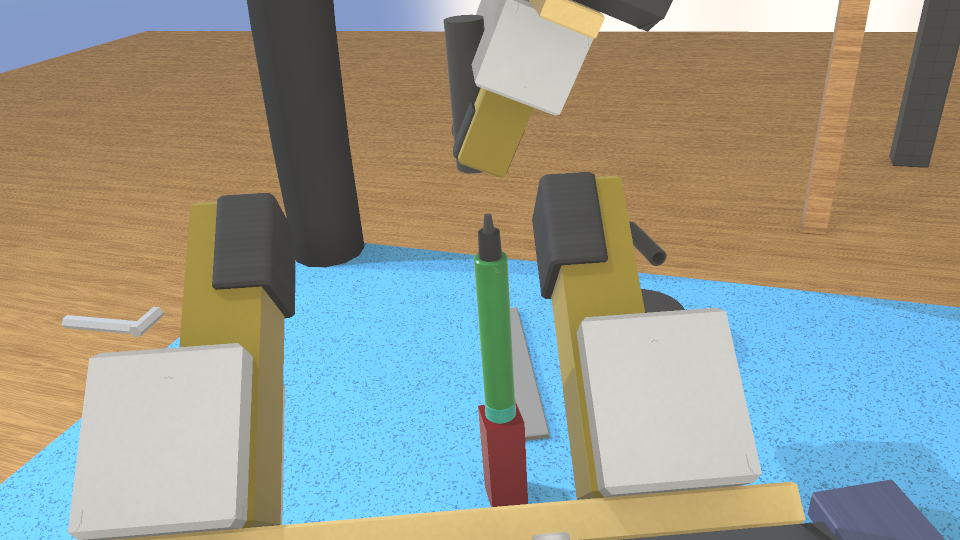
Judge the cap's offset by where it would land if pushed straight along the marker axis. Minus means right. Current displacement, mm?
3 mm

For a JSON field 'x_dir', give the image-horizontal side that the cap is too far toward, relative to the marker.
left
